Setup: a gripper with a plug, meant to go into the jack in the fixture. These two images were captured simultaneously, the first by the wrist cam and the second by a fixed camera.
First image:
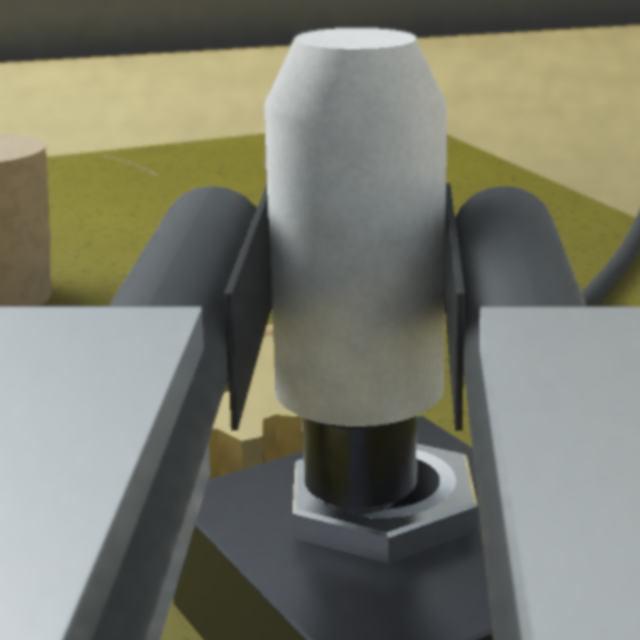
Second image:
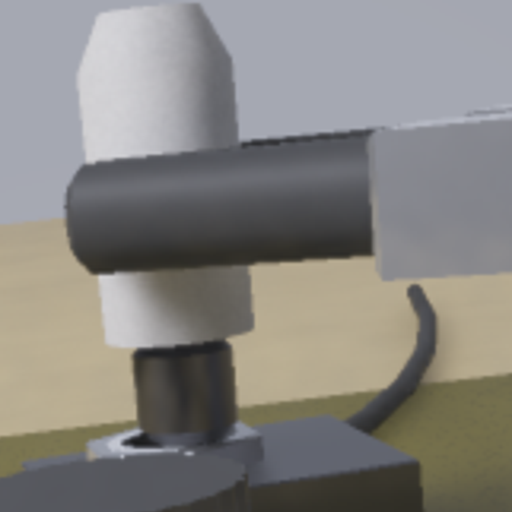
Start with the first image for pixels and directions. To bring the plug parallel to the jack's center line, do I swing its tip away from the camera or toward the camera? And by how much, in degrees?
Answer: Toward, 1°

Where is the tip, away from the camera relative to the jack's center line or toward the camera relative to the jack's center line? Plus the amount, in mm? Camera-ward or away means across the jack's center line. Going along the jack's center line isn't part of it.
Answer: Toward, 3.5 mm

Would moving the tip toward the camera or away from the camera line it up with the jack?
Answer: Away

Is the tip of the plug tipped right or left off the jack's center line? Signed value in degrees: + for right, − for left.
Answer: -1
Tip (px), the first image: (360, 493)
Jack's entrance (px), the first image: (383, 480)
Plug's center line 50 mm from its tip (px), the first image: (355, 83)
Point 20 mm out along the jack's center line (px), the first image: (380, 329)
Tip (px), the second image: (190, 439)
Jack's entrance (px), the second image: (172, 437)
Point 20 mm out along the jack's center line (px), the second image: (155, 290)
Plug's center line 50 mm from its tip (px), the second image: (153, 50)
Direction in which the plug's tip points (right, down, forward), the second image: [0.10, 0.95, 0.29]
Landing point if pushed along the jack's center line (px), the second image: (190, 440)
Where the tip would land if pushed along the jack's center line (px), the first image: (360, 495)

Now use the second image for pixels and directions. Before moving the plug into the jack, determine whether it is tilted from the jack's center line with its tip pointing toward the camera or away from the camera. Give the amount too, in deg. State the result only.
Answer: 0°
